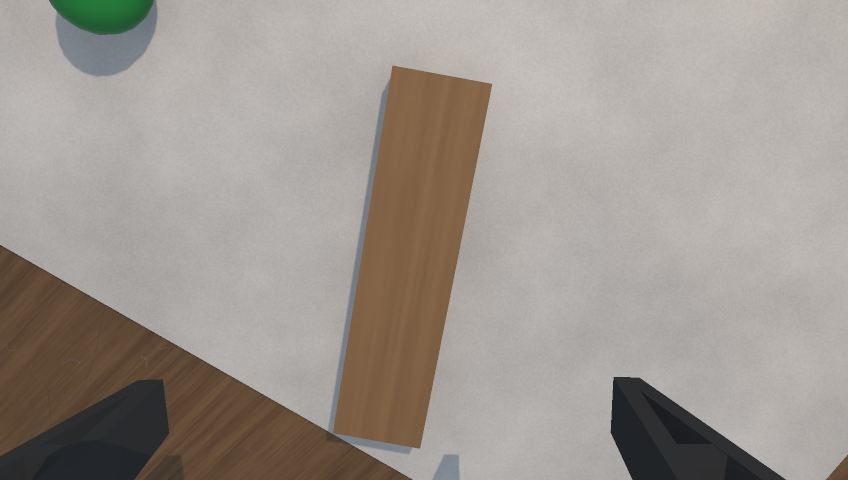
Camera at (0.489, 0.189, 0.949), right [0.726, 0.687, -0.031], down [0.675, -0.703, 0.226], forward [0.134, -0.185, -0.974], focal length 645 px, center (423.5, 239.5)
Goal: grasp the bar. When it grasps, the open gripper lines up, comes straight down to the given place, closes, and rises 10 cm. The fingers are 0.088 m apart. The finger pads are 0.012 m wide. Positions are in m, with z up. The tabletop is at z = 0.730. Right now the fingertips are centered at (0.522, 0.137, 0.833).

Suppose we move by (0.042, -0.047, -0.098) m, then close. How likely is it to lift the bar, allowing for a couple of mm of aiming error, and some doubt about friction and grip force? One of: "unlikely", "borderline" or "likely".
borderline
